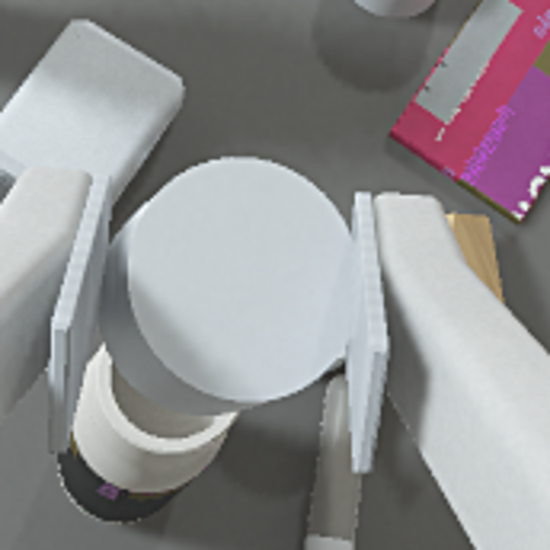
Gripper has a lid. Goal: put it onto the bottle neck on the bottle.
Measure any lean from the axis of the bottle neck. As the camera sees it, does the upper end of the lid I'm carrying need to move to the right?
No
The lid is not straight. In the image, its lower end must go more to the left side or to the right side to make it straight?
right
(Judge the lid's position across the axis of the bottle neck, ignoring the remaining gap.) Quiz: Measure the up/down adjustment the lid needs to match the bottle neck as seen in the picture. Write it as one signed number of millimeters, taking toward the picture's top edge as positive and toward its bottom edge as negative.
-2.4 mm
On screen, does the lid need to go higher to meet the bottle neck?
No
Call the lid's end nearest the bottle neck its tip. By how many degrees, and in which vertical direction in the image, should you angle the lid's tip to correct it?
3° down
